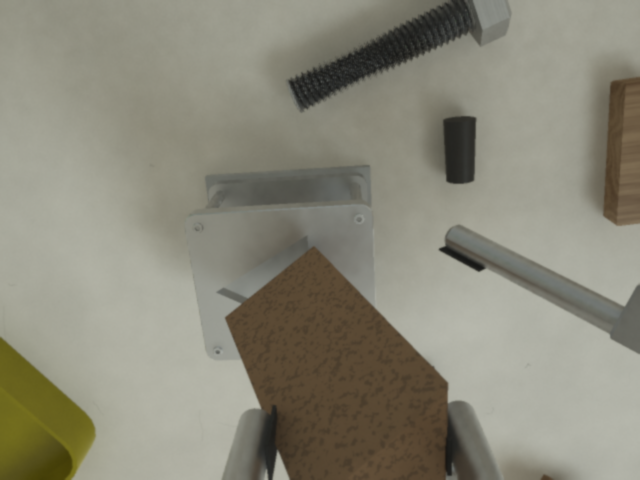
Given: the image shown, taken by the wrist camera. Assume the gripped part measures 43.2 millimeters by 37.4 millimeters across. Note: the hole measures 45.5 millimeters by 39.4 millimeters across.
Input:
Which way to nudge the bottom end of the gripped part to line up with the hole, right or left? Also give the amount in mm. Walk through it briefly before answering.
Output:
Leading end at (286, 301), hole at (279, 289)
Gap along the axis ≈ 8.6 mm
Pushed straight in, it lands at (288, 291)
Its miss has a component of 9.6 px right
Scale that way ≈ 2.47 px/mm
Offset = 9.6 / 2.47 = 3.9 mm
Answer: 3.9 mm left
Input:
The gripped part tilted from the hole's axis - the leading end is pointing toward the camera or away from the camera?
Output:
Away
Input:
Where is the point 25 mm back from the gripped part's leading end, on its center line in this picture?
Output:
(307, 332)
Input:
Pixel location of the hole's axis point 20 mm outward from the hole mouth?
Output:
(274, 313)
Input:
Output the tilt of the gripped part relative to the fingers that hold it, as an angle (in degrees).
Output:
22
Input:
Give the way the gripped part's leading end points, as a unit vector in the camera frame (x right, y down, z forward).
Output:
[-0.34, -0.33, 0.88]
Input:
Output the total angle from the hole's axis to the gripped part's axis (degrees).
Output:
21
